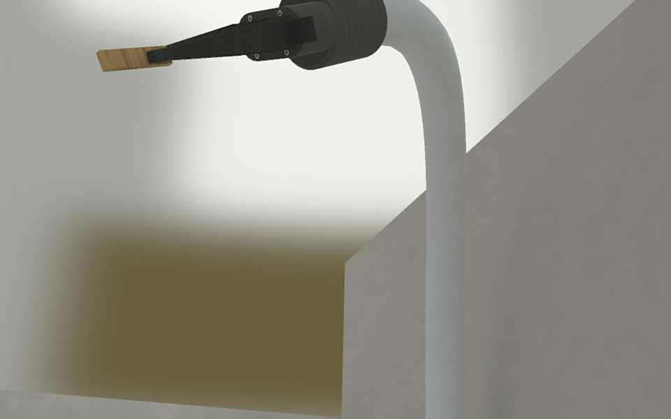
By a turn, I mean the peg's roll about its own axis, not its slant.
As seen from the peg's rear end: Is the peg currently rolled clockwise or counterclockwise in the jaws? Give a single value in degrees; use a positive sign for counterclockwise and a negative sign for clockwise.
-21
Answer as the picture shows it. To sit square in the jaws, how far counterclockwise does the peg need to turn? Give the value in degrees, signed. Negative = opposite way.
-21
